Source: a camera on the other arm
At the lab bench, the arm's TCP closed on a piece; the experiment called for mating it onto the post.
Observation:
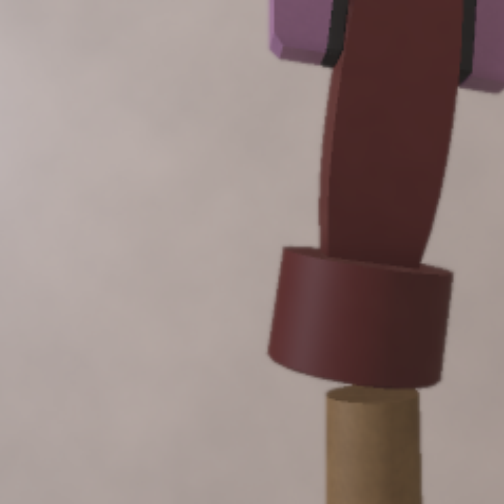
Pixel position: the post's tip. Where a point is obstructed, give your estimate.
[372, 393]

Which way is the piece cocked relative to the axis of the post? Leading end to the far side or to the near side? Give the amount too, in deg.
Far side, 1.0°

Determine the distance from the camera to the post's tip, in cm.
10.5 cm

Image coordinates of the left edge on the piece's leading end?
[267, 353]

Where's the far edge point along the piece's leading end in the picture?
[354, 351]

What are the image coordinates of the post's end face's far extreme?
[371, 384]

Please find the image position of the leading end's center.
[353, 366]

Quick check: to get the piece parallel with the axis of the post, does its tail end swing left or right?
Left

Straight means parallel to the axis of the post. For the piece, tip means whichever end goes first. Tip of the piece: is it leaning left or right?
Left.

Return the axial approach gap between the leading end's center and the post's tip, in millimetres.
2.9 mm

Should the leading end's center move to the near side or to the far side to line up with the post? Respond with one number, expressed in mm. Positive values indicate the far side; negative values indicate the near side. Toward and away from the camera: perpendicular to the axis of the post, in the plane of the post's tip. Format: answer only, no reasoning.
1.5

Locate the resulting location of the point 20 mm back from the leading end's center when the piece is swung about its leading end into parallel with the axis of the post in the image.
[351, 174]

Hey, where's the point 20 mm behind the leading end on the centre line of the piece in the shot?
[379, 176]

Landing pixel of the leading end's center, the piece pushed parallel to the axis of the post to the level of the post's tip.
[354, 396]
